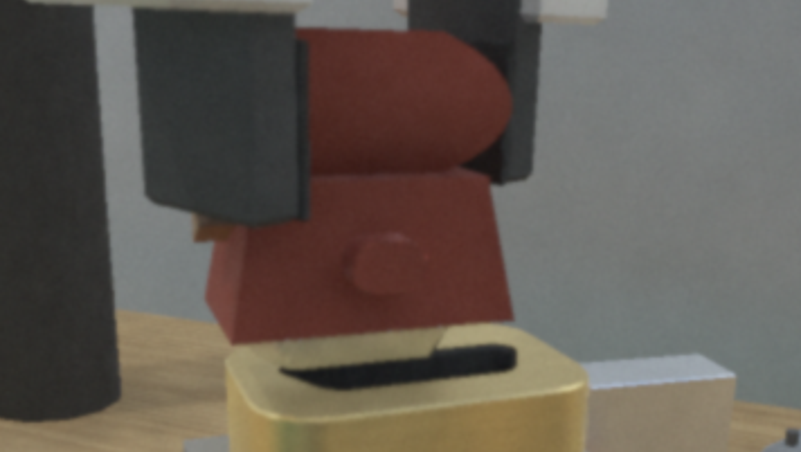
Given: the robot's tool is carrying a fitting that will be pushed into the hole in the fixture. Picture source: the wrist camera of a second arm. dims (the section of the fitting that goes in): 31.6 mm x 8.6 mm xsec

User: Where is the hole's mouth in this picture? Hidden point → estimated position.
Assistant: (411, 366)

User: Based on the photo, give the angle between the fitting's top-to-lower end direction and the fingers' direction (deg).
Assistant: 1.7 degrees

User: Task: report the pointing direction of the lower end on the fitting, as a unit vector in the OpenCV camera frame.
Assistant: [-0.03, 0.95, 0.30]

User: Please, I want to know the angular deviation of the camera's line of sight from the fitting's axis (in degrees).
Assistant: 71.8 degrees

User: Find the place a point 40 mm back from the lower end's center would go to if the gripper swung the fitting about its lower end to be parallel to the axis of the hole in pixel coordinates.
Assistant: (354, 51)

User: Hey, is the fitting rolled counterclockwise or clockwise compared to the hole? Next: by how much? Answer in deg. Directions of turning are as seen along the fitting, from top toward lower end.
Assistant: clockwise, 0.7 degrees

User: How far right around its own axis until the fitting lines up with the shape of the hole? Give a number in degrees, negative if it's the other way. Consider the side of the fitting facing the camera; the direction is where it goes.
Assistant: 0.7

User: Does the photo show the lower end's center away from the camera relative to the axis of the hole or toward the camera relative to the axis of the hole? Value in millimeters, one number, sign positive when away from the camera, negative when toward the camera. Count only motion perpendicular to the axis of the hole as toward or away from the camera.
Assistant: -3.5

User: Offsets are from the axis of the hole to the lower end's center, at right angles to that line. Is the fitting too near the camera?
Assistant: Yes

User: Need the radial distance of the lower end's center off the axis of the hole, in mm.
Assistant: 8.5 mm
